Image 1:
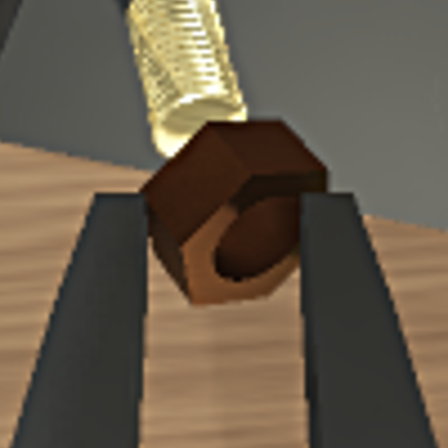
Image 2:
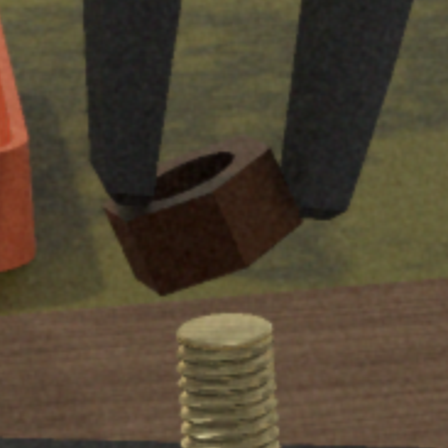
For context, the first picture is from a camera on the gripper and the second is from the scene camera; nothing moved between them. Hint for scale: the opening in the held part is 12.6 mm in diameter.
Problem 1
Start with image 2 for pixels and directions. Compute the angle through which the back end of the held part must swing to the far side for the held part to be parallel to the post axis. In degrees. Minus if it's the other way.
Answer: 1
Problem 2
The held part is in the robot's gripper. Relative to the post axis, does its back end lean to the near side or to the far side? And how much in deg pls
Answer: 1° to the near side
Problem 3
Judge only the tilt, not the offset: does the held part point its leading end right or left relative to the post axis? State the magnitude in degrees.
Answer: 20° right
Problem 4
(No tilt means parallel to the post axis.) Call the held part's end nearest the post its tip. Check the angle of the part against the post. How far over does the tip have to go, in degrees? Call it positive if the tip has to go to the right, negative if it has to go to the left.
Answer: -20°
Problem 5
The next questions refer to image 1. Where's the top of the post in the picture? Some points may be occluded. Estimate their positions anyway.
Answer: (201,131)
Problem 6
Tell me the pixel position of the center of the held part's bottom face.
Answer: (215,183)
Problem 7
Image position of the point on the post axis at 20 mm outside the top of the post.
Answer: (232,245)
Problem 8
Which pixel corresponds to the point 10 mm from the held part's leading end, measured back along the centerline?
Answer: (259,238)
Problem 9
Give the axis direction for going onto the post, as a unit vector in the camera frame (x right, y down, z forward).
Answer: [-0.18, -0.62, 0.76]
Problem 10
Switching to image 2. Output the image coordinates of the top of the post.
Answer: (224,327)
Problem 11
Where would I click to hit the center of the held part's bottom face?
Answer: (219,252)
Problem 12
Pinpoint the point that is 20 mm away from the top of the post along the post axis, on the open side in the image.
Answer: (215,166)
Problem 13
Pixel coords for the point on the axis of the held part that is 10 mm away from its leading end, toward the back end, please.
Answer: (186,178)
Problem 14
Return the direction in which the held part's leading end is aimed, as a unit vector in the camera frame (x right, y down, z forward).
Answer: [0.38, 0.89, 0.25]
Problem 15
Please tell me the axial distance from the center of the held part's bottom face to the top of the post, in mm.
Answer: 9
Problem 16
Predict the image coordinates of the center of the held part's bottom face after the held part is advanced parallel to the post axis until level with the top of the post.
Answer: (223,327)
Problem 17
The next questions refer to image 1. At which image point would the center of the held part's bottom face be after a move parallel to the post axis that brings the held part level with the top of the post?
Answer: (201,132)
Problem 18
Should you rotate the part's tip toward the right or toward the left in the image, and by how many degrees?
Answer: Toward the right, 19°
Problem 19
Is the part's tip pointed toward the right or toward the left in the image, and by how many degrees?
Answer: Toward the left, 19°
